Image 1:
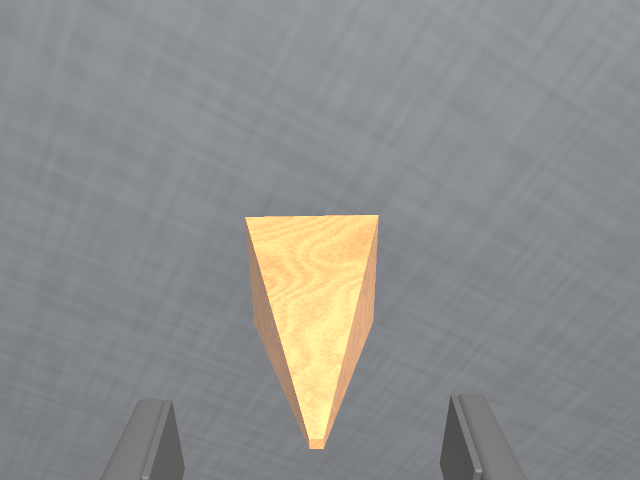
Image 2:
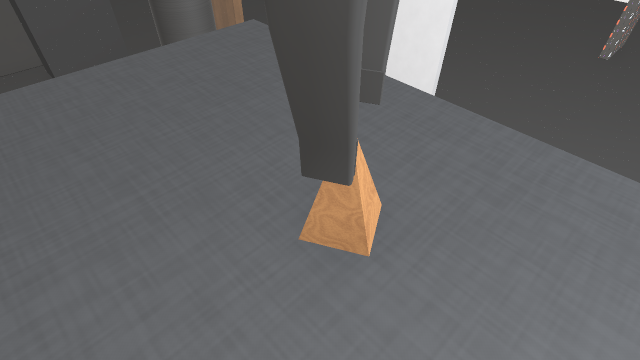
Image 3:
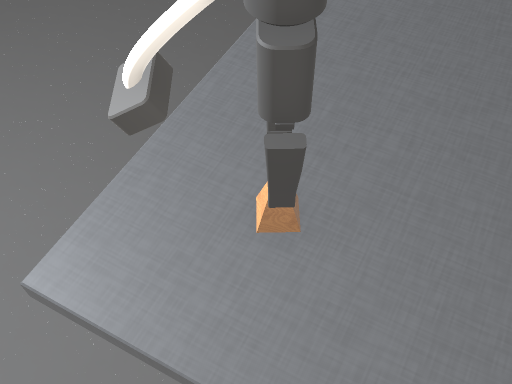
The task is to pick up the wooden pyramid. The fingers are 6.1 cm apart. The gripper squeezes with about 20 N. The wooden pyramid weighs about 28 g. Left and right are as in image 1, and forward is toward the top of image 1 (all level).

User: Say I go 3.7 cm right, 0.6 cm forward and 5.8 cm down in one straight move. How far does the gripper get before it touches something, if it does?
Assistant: About 3.7 cm
